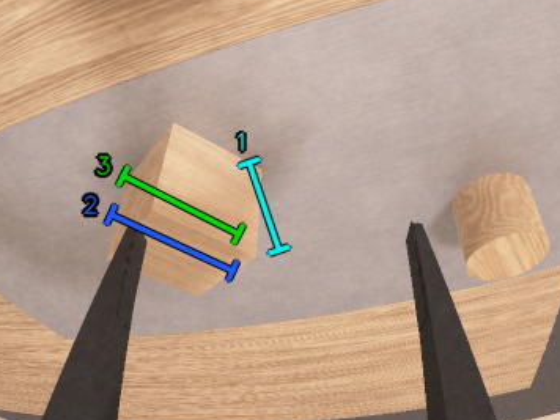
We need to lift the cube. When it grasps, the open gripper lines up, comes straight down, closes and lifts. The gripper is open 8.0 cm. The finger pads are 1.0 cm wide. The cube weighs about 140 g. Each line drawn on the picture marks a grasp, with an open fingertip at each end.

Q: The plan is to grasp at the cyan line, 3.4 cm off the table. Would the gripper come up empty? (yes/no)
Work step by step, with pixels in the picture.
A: Open fingertips: (249, 162) and (279, 250)
Way in: clear.
The fingers overlap it by 2.7 cm from their tips.
They meet a corner or a slope.
That's too steep for friction to hold.
Answer: yes
